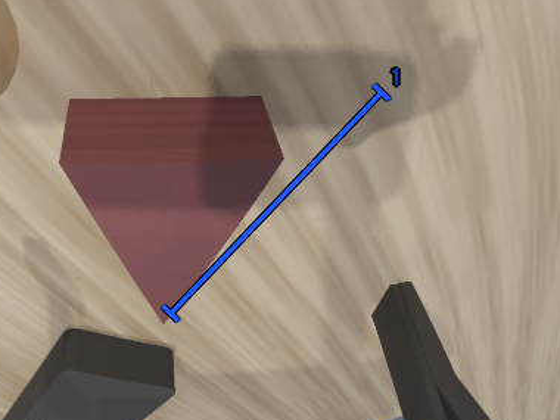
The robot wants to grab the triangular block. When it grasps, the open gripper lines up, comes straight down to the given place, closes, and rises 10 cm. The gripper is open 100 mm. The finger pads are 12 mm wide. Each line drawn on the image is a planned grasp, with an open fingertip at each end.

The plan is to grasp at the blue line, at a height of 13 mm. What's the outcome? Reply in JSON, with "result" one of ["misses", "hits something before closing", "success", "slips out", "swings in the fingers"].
{"result": "misses"}
